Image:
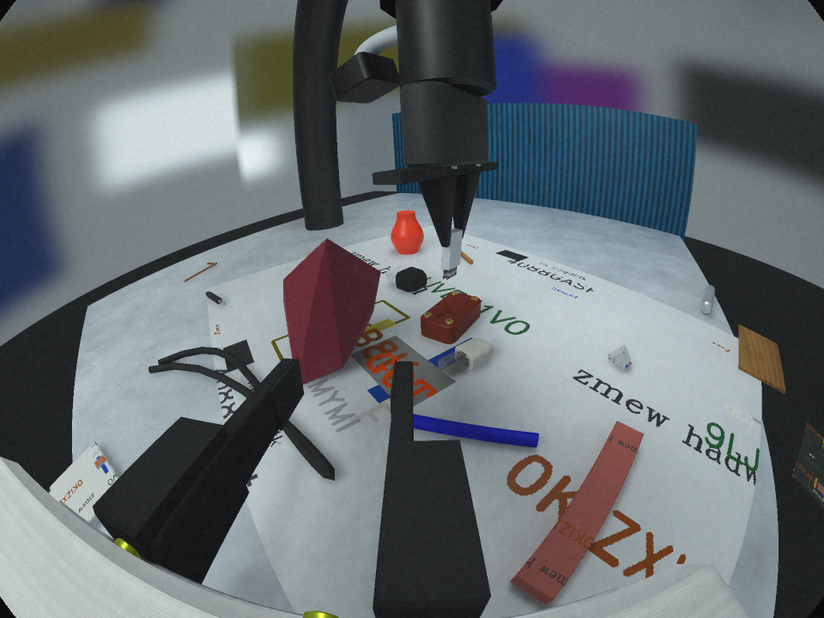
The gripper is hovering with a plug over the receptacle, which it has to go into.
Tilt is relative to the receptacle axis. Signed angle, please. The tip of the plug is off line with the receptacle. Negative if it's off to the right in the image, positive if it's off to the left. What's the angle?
4°
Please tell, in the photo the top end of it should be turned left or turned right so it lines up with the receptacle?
left
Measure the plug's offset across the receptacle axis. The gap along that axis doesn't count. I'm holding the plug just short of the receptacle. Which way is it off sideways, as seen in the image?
Right.
